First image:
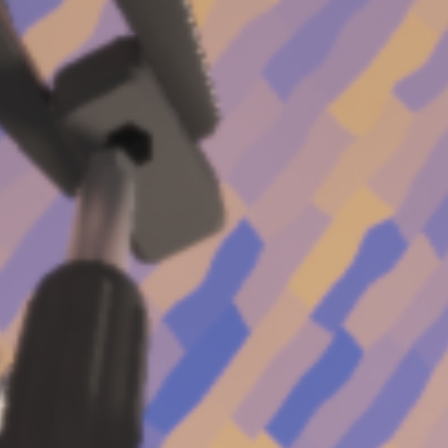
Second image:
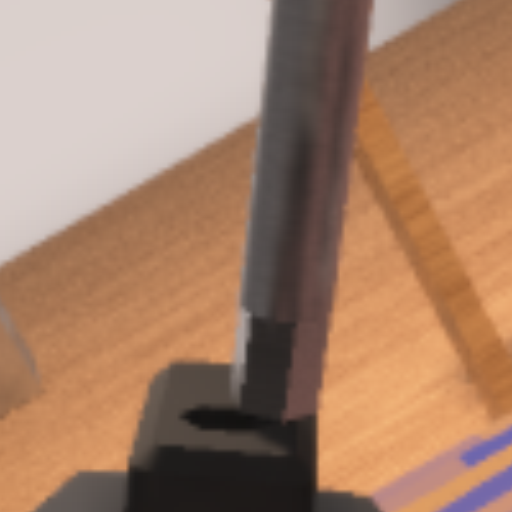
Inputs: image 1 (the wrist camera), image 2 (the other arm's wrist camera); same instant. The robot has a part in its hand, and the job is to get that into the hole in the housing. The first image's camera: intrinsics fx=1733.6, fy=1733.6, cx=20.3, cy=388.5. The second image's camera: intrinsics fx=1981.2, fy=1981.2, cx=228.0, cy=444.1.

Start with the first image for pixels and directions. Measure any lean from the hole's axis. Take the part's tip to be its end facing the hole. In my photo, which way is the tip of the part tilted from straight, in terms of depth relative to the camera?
Away from the camera
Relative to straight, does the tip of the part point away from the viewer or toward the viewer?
away
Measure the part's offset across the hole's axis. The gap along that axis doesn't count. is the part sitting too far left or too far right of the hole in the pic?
too far left
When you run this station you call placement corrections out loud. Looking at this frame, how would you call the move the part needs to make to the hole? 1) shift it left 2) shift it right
2
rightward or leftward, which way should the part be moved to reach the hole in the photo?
rightward
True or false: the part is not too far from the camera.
False
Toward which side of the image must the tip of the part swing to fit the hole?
Left
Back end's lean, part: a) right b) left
b
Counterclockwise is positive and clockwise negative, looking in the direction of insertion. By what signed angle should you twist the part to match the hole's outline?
+15.8°
